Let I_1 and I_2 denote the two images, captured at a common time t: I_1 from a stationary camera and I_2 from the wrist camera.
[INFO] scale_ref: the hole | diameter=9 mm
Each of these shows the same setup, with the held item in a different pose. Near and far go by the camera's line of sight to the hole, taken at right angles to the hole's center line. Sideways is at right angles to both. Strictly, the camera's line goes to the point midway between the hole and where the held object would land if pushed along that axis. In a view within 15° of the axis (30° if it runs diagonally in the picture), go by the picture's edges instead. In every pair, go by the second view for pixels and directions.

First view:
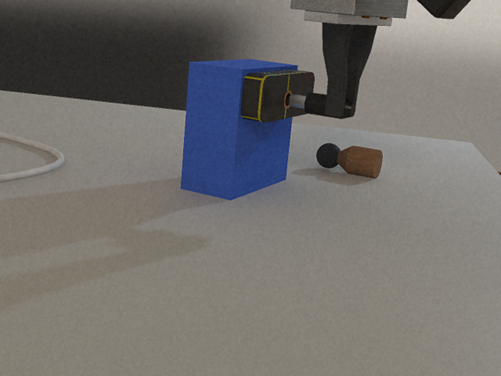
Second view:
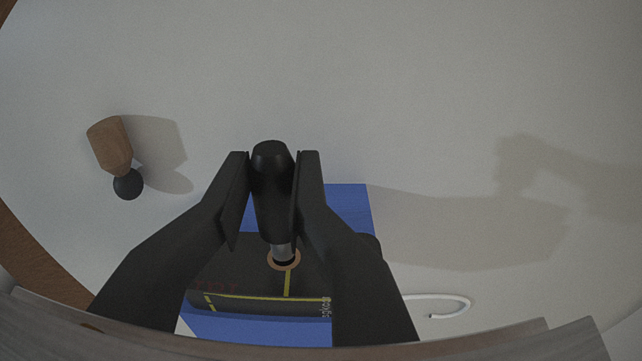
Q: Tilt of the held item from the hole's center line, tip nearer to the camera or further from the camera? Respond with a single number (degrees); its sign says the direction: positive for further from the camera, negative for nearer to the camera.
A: 0
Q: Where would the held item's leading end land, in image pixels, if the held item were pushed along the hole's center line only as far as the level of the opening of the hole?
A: (283, 257)

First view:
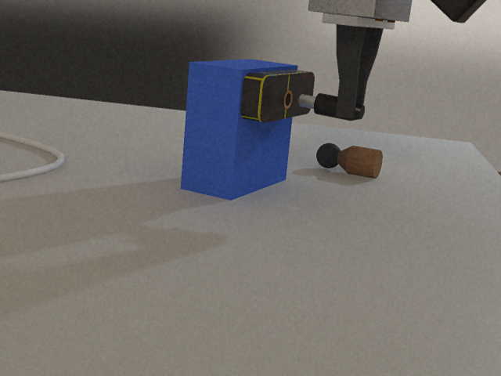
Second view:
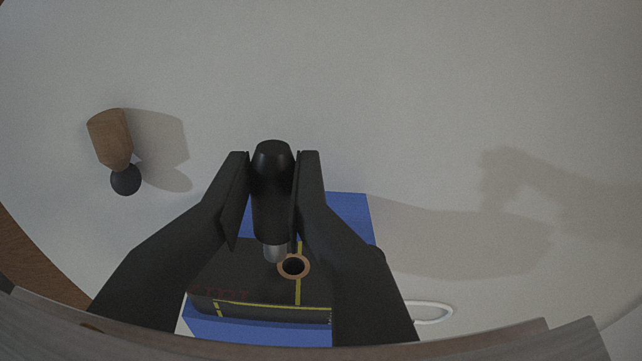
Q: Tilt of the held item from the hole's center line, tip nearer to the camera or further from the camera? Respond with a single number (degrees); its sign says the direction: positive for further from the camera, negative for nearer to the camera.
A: -2
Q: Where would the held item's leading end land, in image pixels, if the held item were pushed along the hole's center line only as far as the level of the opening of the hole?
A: (275, 264)

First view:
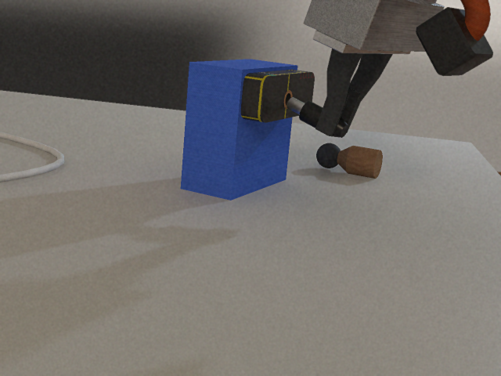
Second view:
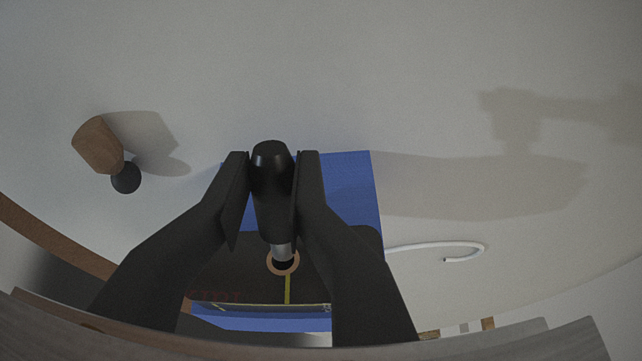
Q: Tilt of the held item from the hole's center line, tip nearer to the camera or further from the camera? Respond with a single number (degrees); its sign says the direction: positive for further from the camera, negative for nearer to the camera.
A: -11
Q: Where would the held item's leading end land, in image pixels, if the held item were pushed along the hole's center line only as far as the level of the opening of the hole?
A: (284, 255)

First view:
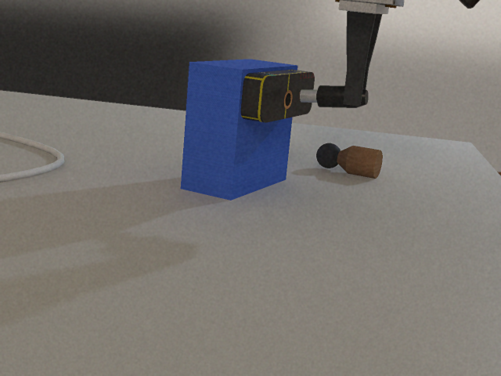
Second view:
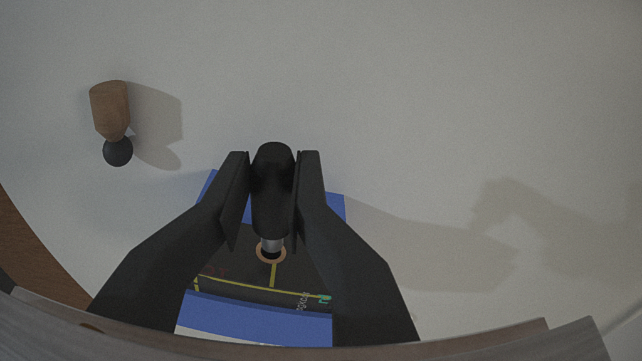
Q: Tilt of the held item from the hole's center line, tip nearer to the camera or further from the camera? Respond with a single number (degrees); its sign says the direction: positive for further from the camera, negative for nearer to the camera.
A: 7
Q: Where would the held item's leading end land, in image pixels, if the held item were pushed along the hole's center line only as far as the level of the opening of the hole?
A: (269, 258)

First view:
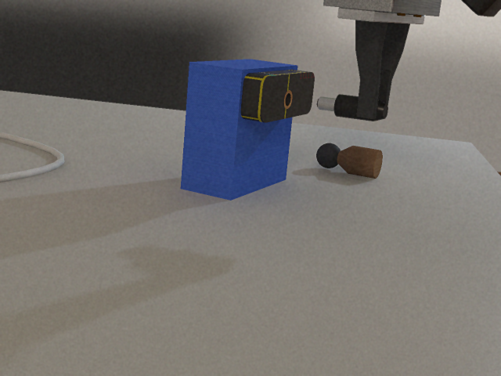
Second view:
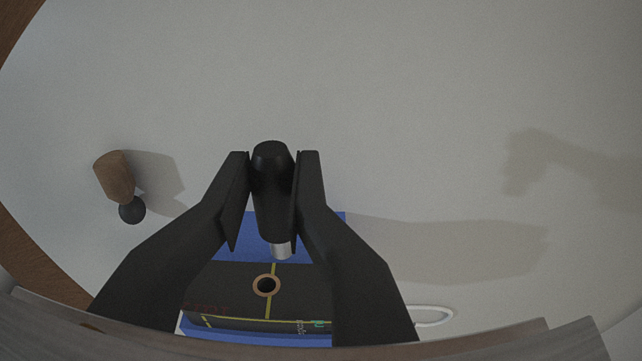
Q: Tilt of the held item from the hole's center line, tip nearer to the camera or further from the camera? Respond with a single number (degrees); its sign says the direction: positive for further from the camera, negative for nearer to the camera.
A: 2
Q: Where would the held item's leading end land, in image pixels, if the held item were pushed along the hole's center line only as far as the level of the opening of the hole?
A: (288, 290)
